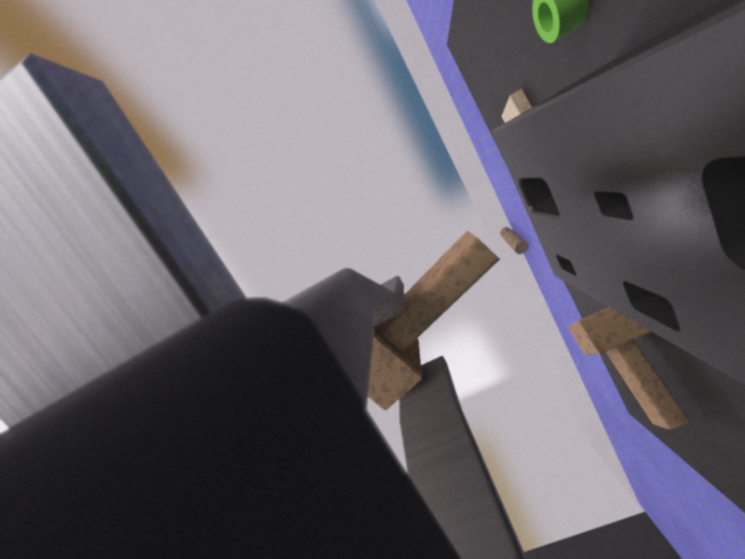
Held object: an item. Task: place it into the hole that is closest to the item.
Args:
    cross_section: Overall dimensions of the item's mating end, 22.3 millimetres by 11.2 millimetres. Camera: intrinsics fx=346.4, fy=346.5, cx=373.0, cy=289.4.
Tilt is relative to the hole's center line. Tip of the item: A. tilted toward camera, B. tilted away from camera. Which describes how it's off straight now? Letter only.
A
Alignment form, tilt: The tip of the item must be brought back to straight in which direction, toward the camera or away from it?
The tip must be brought back 6° away from the camera.
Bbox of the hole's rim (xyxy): [517, 179, 560, 218]
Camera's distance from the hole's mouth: 13.7 cm
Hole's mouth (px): (537, 197)
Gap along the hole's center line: 0.0232 m
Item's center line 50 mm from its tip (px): (389, 335)
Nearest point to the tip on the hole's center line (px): (475, 230)
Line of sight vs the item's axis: 88°
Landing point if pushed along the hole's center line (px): (544, 211)
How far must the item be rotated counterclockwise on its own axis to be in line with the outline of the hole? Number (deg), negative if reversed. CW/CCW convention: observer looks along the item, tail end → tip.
-2
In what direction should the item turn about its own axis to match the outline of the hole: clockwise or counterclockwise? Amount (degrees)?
Clockwise, 2°
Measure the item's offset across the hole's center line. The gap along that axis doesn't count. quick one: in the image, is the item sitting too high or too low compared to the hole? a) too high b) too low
b
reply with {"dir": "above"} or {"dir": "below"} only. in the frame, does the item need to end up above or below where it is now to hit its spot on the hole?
{"dir": "above"}
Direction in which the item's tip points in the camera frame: [0.66, -0.70, -0.27]
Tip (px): (482, 243)
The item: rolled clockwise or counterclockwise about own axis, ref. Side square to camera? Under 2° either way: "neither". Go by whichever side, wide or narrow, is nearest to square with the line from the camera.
Clockwise
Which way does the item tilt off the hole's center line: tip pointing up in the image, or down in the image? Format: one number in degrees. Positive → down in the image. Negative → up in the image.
-18
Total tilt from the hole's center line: 19°
